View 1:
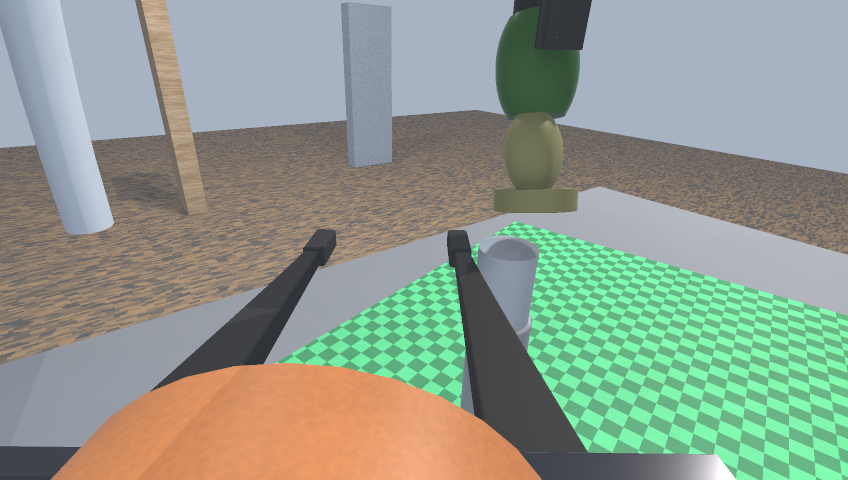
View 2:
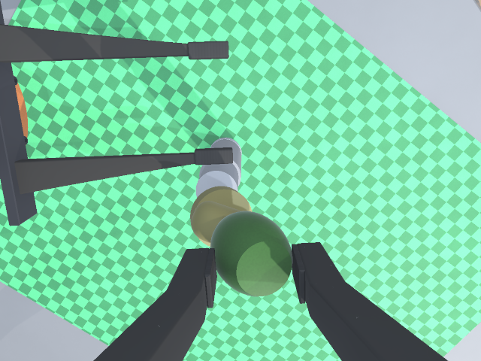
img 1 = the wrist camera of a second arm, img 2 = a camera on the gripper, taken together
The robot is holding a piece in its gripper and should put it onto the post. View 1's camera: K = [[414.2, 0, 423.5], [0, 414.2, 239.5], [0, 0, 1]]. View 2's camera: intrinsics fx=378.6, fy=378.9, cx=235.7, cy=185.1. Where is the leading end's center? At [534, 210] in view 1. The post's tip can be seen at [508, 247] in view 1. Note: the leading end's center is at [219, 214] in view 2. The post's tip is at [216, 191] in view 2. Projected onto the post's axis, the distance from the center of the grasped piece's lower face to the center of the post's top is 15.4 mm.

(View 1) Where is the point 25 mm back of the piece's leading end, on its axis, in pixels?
[535, 145]
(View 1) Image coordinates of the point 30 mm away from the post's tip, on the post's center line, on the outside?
[517, 174]
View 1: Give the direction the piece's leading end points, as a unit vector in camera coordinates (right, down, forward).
[0.02, 0.99, 0.13]
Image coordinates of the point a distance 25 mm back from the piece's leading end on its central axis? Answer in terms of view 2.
[231, 229]
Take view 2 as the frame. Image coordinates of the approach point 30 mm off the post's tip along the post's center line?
[212, 208]
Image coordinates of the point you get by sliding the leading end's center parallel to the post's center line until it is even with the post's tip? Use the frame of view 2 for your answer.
[221, 205]
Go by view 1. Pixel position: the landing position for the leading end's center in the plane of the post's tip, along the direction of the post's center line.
[529, 245]
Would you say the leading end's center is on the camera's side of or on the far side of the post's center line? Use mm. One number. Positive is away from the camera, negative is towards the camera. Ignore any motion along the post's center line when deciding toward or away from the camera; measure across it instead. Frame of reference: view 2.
+7.9
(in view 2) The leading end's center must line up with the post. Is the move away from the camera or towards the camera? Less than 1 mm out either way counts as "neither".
towards
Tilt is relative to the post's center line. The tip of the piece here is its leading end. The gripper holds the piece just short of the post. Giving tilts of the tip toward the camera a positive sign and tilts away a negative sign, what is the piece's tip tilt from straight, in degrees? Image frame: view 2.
-7°
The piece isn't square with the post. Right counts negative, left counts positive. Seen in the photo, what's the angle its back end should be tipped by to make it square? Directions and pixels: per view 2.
16°
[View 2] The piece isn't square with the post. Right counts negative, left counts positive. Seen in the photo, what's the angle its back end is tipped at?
-16°
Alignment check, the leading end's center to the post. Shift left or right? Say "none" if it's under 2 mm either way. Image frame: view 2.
left
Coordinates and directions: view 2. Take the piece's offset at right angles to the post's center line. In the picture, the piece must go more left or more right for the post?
More left
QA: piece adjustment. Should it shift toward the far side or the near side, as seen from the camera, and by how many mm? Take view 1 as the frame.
Near side, 4.2 mm
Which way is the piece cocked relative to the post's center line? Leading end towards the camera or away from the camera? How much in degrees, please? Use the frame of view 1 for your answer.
16° towards
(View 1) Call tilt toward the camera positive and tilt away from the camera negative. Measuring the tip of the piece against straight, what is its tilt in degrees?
+16°
